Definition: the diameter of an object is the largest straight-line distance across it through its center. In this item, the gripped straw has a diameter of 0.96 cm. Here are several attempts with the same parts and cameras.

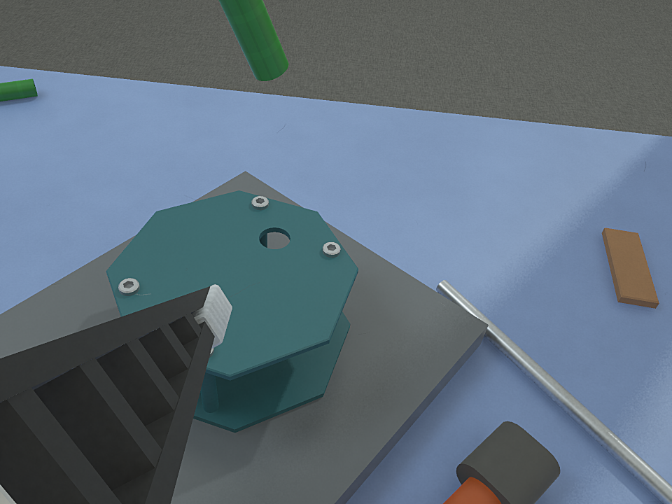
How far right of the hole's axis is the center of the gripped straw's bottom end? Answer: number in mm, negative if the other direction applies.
-1.0
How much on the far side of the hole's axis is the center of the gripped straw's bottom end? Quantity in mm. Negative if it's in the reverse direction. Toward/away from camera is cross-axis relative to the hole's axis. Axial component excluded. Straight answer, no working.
-3.4
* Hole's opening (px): [274, 238]
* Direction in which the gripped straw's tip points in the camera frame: [0.28, 0.59, 0.75]

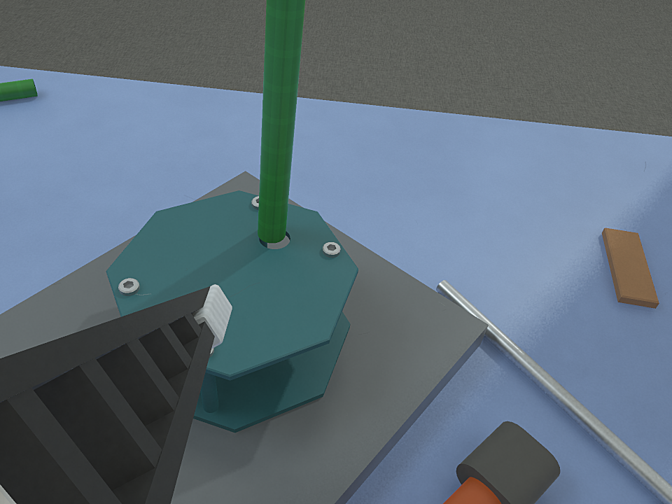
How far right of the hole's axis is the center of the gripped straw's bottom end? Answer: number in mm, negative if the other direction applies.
-1.0
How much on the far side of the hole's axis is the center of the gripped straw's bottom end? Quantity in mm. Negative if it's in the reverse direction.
+2.0
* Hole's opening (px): [274, 238]
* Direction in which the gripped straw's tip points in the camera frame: [-0.12, 0.69, 0.71]

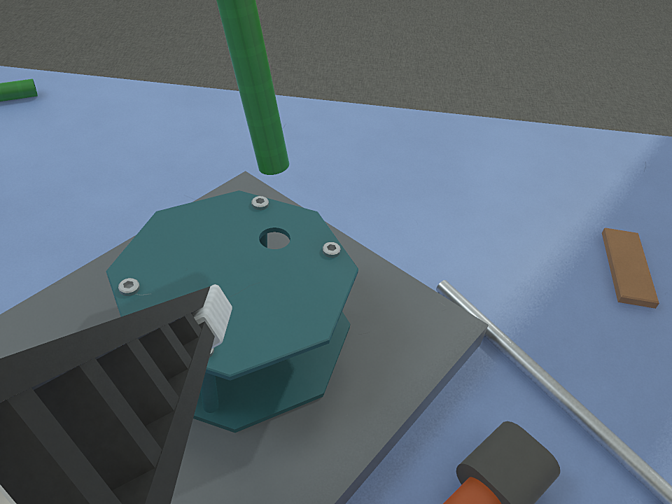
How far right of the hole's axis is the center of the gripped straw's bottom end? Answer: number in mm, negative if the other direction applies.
-0.3
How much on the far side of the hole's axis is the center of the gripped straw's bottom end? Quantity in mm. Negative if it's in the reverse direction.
+0.5
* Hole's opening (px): [274, 238]
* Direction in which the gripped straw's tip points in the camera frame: [0.12, 0.74, 0.67]

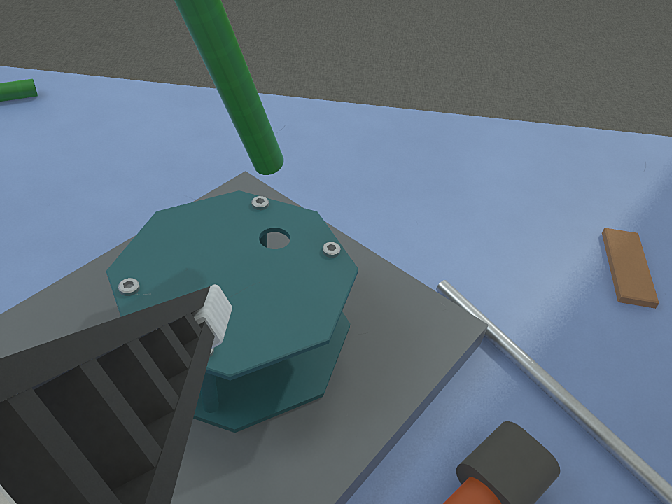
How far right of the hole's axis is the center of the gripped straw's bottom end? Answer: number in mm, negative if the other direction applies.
-1.8
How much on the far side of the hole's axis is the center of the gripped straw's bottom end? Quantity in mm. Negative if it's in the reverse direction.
+3.0
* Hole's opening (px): [274, 238]
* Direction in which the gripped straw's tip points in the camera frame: [0.17, 0.47, 0.87]
